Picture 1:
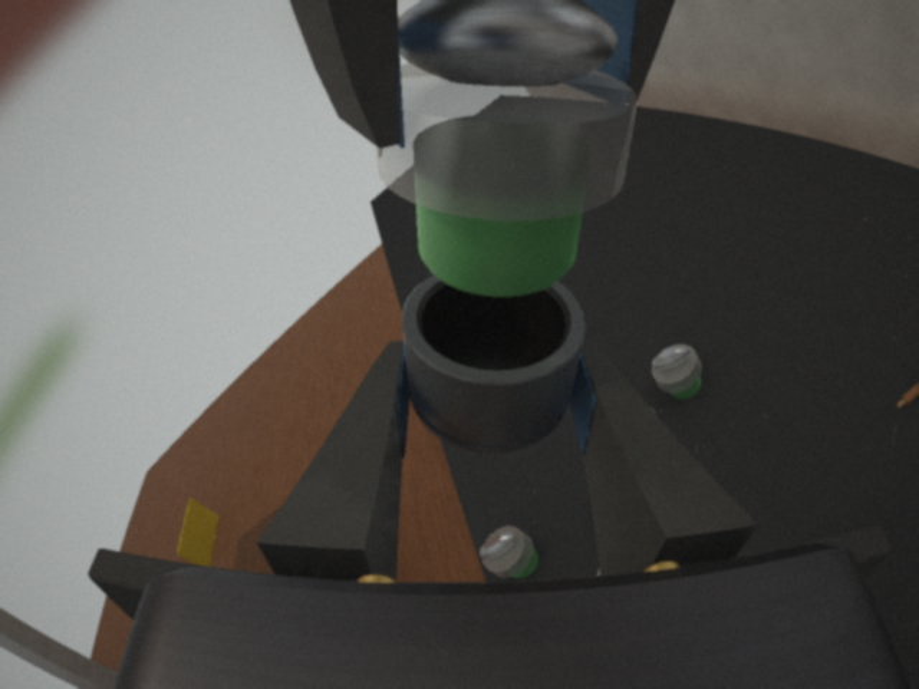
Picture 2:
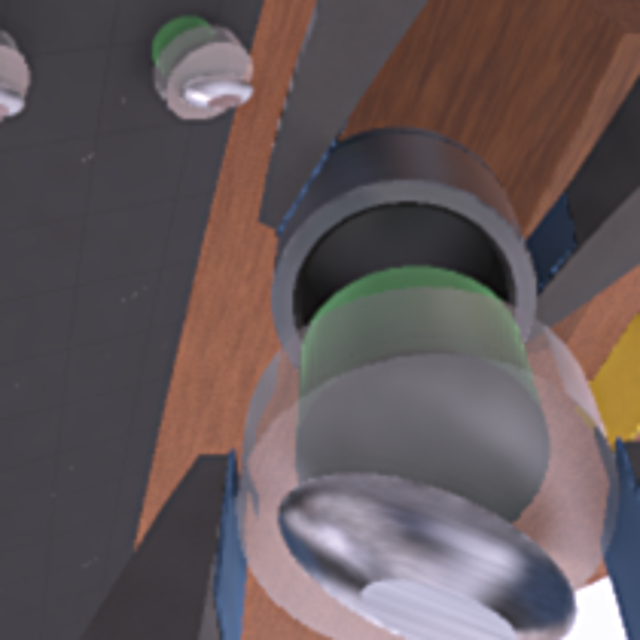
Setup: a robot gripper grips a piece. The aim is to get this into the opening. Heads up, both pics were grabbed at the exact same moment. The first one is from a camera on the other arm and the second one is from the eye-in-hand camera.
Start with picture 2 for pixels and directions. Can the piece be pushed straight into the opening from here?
Yes. It's lined up and straight, so slide it straight in.
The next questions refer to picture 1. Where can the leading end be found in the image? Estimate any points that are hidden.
[497, 249]
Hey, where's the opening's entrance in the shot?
[494, 313]
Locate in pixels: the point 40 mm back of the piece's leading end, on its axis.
[506, 27]
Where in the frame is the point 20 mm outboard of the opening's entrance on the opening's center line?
[498, 228]
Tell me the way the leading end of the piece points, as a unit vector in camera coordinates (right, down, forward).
[0.00, 0.71, 0.70]
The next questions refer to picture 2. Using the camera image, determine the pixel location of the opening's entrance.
[404, 305]
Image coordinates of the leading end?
[411, 362]
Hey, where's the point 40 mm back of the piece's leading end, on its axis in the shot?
[436, 575]
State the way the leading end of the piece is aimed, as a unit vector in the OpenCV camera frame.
[0.00, -0.57, 0.82]
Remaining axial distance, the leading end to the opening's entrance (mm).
15.4 mm
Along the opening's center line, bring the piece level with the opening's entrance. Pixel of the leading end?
[404, 305]
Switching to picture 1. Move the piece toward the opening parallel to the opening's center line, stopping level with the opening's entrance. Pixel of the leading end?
[494, 313]
